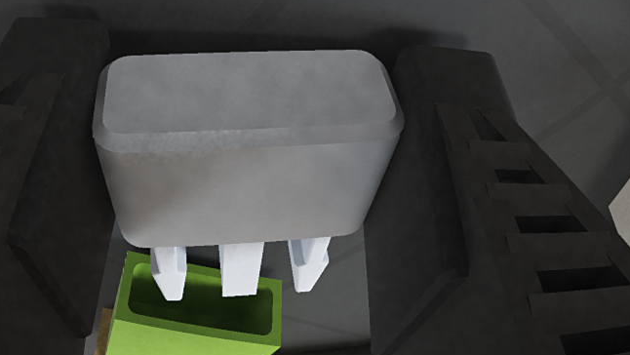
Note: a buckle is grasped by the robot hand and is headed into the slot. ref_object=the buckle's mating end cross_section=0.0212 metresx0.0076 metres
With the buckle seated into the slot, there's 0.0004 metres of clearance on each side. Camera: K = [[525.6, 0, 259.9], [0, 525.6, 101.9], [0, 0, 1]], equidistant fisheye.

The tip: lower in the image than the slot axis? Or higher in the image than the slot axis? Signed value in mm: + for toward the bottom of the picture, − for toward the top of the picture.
-0.3
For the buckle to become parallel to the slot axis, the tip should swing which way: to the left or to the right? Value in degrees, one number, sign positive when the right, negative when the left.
-14
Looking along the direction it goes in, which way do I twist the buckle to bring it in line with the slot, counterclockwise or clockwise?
Twist it 9° clockwise.
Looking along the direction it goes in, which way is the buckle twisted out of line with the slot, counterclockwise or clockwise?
It's twisted 9° counterclockwise out of line.
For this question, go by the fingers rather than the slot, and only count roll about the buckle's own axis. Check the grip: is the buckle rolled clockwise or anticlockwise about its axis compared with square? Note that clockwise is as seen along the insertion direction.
anticlockwise
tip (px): (236, 270)
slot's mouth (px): (203, 300)
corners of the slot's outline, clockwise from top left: (135, 261), (273, 287), (271, 336), (126, 312)
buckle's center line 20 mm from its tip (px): (242, 188)
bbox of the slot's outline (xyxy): [126, 261, 273, 336]
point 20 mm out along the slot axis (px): (240, 242)
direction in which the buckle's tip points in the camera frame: [-0.07, 0.68, 0.73]
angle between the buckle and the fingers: 90 degrees
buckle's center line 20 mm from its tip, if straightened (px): (290, 192)
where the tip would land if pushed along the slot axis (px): (215, 300)
